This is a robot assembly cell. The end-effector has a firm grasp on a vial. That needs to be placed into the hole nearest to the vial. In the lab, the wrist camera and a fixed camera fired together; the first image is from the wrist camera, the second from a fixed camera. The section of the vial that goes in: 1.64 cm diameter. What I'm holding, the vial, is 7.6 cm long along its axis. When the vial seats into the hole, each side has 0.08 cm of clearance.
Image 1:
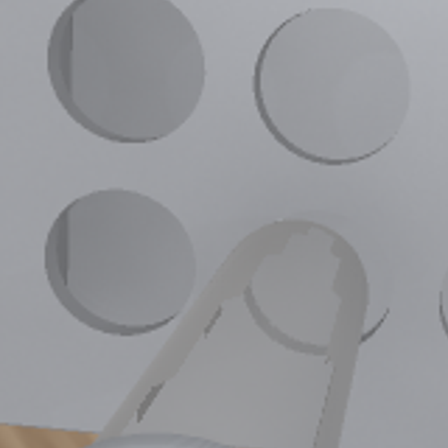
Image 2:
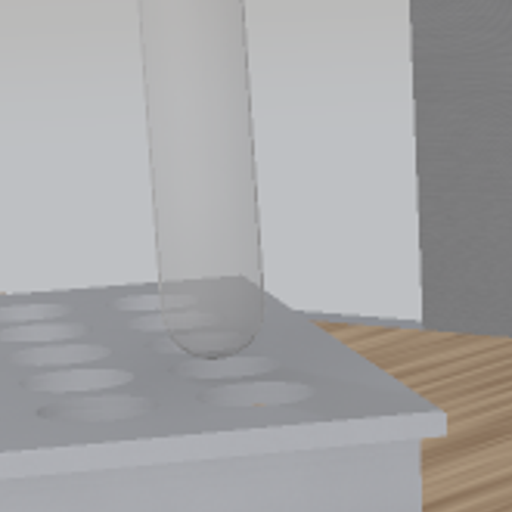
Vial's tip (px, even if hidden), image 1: (302, 273)
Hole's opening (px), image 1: (318, 283)
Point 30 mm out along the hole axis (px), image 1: (264, 372)
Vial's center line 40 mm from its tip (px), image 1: (245, 403)
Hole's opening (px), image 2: (225, 366)
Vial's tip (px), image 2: (216, 358)
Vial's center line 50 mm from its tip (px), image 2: (193, 38)
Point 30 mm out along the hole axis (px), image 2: (214, 177)
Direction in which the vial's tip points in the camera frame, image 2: [0.07, 0.99, 0.11]
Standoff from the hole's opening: 1.8 mm
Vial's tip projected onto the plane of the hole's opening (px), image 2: (217, 369)
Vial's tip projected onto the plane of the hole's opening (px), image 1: (305, 269)
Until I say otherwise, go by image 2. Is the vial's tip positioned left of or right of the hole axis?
Left
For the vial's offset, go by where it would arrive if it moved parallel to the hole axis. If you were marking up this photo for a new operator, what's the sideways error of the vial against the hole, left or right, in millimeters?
Left, 1.3 mm
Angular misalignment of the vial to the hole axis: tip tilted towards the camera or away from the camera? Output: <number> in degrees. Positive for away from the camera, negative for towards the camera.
-3
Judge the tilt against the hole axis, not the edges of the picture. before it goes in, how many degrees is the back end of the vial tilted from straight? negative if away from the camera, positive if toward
-3°
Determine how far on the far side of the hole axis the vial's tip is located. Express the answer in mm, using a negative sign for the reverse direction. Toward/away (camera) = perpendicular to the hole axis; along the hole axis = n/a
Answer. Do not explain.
-1.9
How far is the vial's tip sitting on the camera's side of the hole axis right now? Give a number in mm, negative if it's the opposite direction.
1.9
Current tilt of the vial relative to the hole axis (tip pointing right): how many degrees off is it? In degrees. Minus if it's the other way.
1
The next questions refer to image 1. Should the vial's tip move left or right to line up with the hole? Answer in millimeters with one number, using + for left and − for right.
-1.4
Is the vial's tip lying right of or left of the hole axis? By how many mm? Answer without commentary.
Left, 1.4 mm
